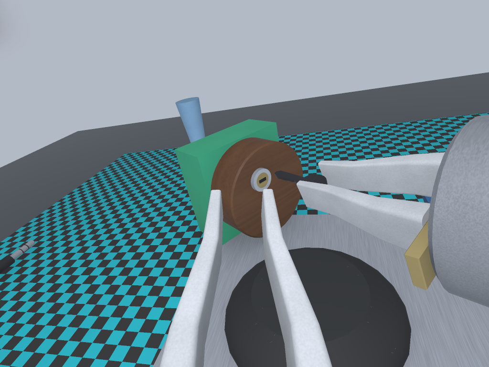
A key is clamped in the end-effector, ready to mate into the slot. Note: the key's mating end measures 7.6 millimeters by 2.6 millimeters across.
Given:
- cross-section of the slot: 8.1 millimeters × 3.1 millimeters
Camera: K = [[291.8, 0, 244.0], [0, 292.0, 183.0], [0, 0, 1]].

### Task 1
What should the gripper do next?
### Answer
Twist the key 12° clockwise, as seen from its tail end. Move the key 9 mm toward the bottom of the picture and 7 mm toward the viewer. Then push it straight in.

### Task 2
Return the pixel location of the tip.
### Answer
(275, 173)

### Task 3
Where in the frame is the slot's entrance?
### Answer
(262, 180)

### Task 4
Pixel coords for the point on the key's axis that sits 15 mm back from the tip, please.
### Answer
(288, 177)

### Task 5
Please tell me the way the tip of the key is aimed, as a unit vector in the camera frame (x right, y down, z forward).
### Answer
[-0.63, -0.24, 0.74]

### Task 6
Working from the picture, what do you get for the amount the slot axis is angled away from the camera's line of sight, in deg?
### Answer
46

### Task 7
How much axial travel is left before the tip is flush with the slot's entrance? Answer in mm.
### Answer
5 mm

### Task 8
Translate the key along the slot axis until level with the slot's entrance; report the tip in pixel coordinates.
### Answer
(271, 172)

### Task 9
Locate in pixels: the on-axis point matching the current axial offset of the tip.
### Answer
(266, 181)
